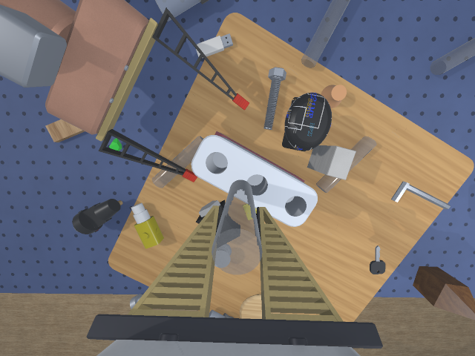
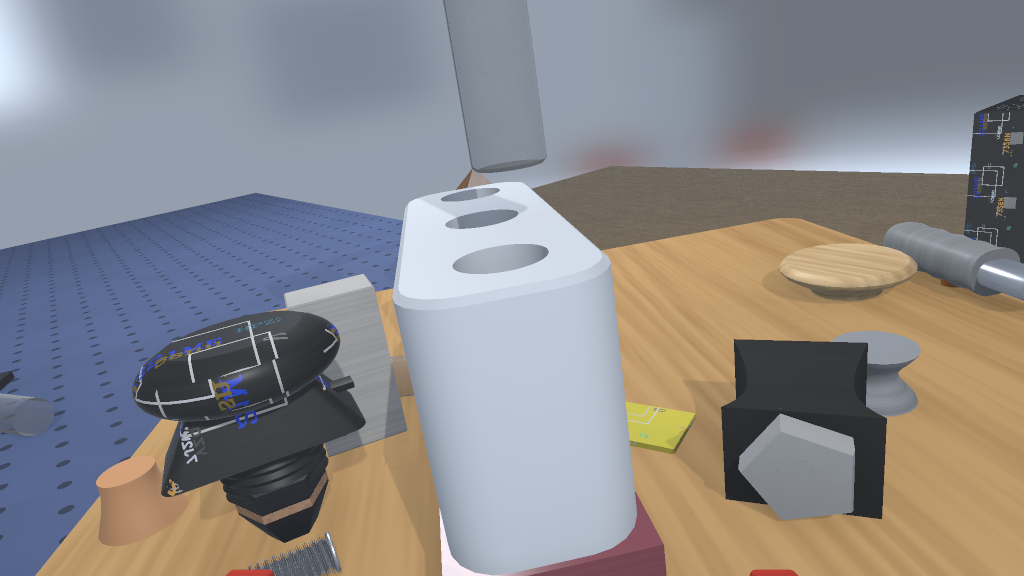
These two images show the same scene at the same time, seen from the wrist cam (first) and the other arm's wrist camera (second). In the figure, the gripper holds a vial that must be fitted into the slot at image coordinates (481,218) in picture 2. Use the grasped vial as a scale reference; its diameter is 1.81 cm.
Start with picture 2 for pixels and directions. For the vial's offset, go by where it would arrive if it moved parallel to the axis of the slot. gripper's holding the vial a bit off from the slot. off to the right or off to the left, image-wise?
to the right
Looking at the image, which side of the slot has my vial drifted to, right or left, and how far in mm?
Right, 8.9 mm
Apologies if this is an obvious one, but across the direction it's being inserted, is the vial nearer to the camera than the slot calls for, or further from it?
nearer
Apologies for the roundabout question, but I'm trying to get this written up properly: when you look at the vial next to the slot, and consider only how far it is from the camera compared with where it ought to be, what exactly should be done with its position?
Move it farther from the camera
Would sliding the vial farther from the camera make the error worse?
No
